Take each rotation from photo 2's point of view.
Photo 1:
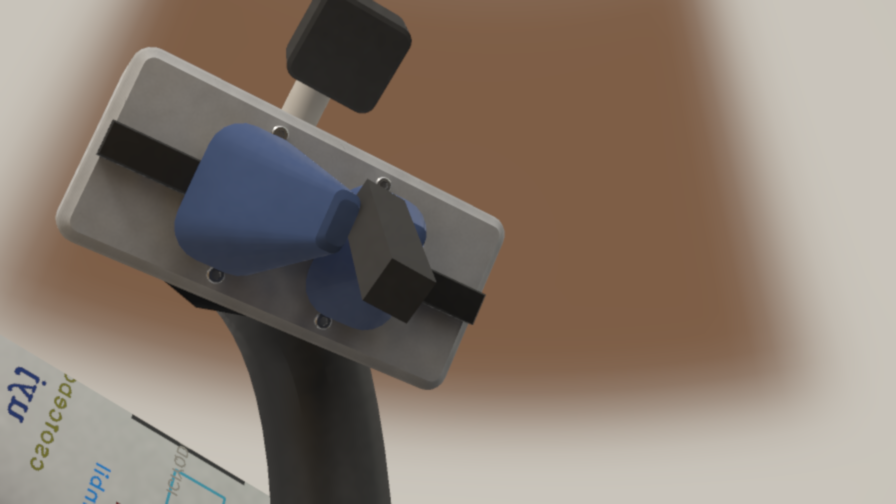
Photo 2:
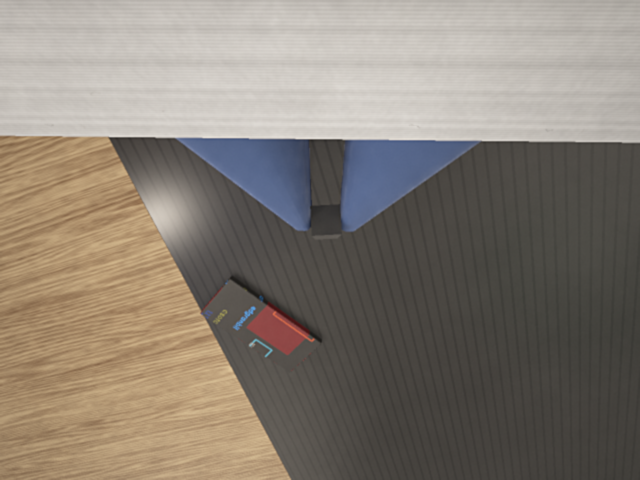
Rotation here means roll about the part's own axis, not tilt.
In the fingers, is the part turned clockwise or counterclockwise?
Counterclockwise
